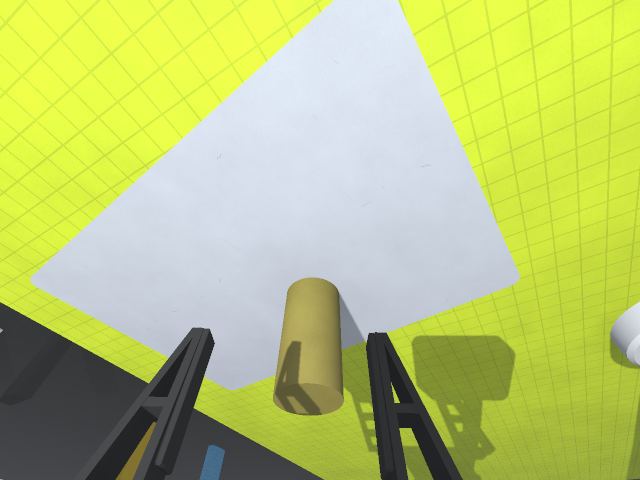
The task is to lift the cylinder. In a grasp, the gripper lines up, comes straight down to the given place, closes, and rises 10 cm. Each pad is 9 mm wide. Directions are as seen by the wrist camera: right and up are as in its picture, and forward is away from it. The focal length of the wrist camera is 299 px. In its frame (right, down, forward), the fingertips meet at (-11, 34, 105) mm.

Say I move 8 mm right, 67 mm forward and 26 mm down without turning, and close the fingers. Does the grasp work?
No

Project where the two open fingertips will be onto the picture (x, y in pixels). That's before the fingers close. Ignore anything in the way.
(268, 344) and (362, 347)

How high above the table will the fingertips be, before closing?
55 mm

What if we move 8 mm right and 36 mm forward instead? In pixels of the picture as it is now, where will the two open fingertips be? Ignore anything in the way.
(256, 311) and (371, 314)

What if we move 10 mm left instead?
(185, 334) and (339, 338)

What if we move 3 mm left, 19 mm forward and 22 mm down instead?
(223, 374) and (353, 377)

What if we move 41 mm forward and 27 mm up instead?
(243, 253) and (353, 255)

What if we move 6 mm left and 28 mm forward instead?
(222, 315) and (344, 318)

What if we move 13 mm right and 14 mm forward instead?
(259, 324) and (395, 327)

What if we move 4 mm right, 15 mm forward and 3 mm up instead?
(235, 316) and (370, 320)

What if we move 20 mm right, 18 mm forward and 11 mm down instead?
(276, 348) and (408, 351)
